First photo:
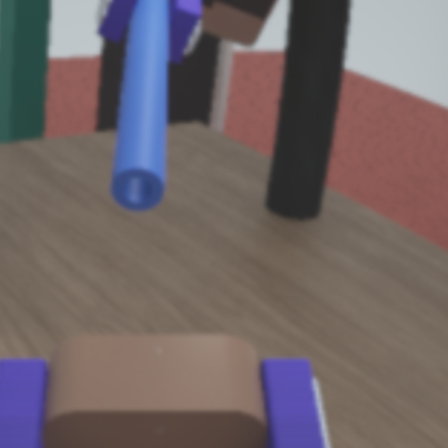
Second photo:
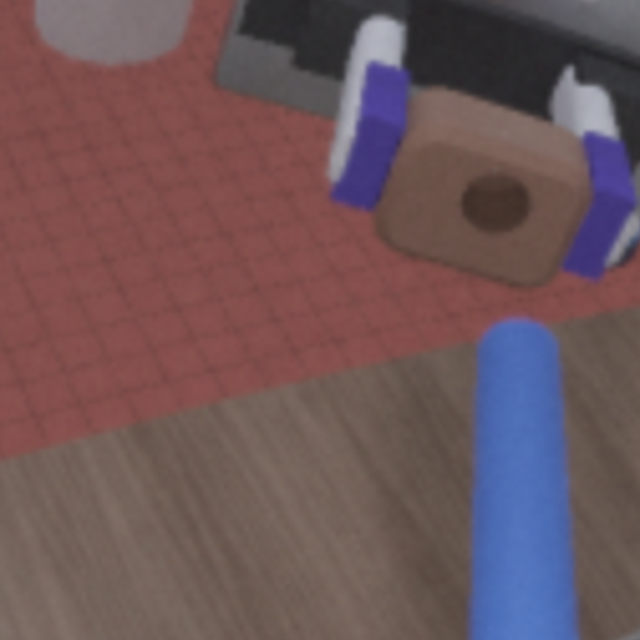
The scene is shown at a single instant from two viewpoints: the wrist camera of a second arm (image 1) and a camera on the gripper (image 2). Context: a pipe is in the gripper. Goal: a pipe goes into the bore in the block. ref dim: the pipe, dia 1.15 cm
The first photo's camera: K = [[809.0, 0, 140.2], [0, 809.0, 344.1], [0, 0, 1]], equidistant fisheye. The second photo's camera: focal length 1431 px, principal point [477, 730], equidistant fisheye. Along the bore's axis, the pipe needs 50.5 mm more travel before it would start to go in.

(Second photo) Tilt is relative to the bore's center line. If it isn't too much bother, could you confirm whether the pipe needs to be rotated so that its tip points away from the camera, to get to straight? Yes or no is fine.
No

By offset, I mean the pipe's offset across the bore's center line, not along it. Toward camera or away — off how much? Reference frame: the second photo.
1.1 mm toward the camera.

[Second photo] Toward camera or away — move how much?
1.1 mm away from the camera.

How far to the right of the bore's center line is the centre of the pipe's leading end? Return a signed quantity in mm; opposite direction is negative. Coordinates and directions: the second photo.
2.1

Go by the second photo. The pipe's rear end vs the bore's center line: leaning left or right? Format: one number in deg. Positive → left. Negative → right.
1
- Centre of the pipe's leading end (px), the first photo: [137, 190]
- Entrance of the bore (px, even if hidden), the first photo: [145, 368]
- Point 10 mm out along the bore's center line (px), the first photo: [145, 327]
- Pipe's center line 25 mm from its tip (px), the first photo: [141, 128]
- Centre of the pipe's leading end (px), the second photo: [518, 354]
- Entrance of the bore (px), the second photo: [495, 203]
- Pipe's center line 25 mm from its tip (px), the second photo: [520, 453]
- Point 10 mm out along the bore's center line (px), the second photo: [497, 230]
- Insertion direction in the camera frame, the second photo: [-0.01, -0.74, 0.67]
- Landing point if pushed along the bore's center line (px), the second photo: [508, 197]
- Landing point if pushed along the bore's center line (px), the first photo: [136, 361]
